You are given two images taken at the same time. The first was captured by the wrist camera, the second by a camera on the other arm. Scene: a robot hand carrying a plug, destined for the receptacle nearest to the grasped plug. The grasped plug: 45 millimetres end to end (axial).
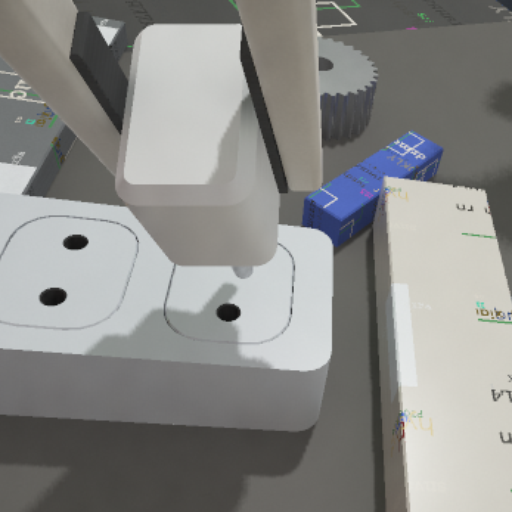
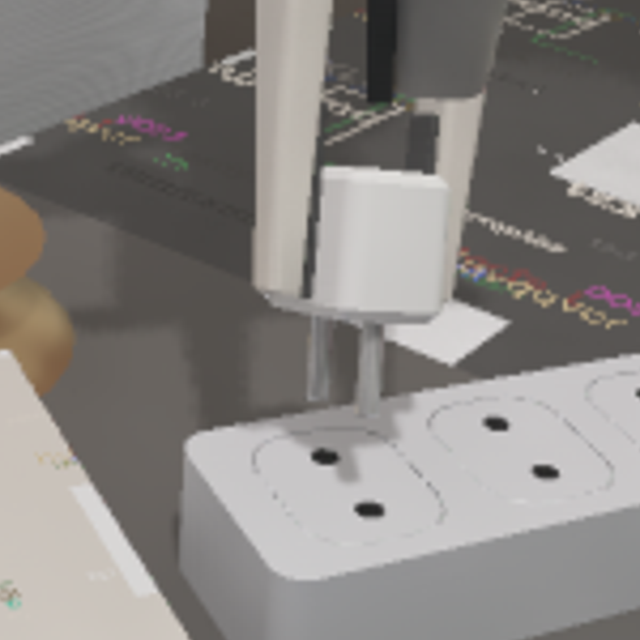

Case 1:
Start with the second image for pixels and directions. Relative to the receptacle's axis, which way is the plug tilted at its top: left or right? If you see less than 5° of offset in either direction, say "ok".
ok
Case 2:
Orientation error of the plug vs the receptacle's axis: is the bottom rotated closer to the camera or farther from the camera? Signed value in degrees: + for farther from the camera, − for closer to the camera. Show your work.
If it were straight, the plug would be seen about 59° from end-on
It's seen about 83° from end-on
Its top leans 83 - 59 = 24° farther from the camera, so its bottom points closer to the camera
Answer: -24
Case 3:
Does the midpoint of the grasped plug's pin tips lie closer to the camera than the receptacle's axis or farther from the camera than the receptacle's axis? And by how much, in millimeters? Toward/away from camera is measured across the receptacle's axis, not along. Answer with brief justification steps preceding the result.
The second image: bottom at (340, 408), receptacle at (347, 482)
The first image: bottom at (246, 233), receptacle at (232, 284)
Let g be the gap along the axis, d the offset away from the second image's camera, and s the offset to the right in the second image
s ≈ -3.0 mm
In the second image it looks 13.7 mm out along the axis: 0.83 g + 0.56 d = 13.7
In the first image it looks 11.9 mm out along the axis: 0.69 g - 0.56 d + 0.45 s = 11.9
Solving: g = 17.7 mm, d = -1.8 mm
Answer: Closer, 1.8 mm
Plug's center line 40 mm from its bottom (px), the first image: (195, 119)
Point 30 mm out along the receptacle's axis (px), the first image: (230, 187)
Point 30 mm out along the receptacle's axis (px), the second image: (364, 348)
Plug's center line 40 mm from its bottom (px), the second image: (358, 194)
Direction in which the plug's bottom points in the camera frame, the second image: [-0.08, 0.97, 0.21]
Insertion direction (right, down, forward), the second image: [-0.11, 0.80, 0.59]
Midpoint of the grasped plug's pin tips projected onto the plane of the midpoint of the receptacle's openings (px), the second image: (331, 485)
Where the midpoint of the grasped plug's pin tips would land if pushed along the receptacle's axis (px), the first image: (246, 286)
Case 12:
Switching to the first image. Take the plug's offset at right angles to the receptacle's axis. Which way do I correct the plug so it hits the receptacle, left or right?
left
